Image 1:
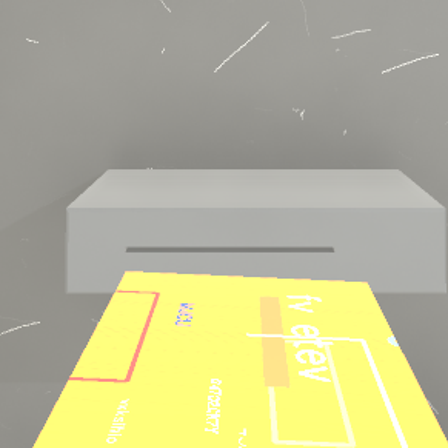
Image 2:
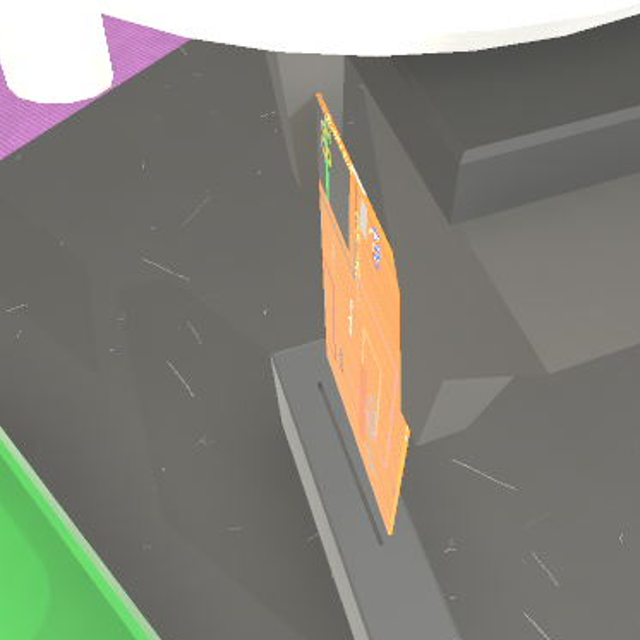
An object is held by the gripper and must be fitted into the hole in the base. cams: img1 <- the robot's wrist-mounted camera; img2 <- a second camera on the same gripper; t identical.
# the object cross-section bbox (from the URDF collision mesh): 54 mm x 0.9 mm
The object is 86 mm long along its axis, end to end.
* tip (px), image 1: (246, 278)
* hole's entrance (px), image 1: (229, 249)
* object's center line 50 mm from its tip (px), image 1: (246, 420)
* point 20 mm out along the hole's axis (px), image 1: (227, 280)
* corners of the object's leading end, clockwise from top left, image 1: (132, 271), (360, 281), (360, 285), (132, 275)
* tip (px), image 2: (356, 437)
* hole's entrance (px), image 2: (348, 457)
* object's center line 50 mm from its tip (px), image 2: (359, 327)
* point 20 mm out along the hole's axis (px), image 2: (348, 426)
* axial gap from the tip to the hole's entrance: 20.8 mm
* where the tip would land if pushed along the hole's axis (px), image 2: (355, 469)
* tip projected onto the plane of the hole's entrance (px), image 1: (246, 246)

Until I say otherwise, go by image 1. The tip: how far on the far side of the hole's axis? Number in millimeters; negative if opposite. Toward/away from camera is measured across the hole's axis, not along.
-1.0

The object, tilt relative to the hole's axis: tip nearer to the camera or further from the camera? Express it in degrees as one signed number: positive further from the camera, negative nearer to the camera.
0

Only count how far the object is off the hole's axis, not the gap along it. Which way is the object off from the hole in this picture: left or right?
right

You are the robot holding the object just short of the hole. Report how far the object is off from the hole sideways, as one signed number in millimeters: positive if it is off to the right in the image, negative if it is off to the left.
+4.3 mm

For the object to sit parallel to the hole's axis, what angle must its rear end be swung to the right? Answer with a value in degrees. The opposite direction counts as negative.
0

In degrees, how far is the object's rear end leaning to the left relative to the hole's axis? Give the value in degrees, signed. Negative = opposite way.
0

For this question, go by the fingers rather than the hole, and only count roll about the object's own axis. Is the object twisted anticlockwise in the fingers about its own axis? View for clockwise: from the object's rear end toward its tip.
no

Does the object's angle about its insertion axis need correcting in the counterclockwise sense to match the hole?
Yes.

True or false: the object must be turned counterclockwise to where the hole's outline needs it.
True

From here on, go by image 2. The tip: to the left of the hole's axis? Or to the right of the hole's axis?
right

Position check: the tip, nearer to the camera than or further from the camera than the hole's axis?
nearer

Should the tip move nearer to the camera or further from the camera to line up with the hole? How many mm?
further, 3.7 mm
